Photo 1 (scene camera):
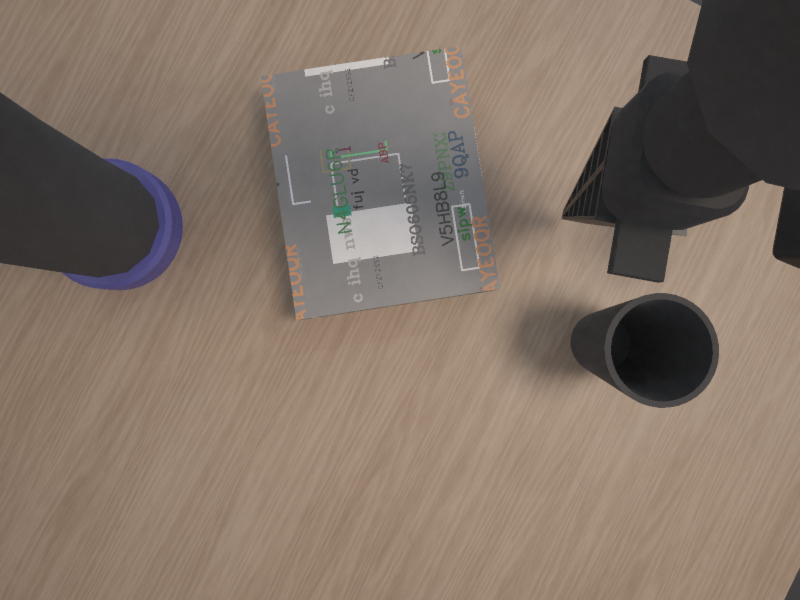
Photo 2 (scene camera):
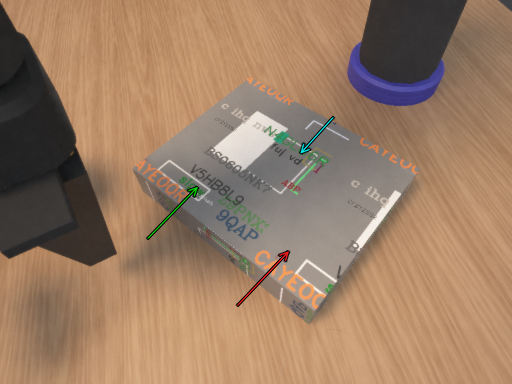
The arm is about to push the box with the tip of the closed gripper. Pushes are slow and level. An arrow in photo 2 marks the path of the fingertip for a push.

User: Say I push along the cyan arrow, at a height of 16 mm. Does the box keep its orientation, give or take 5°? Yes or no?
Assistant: Yes

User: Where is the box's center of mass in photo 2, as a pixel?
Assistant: (274, 180)
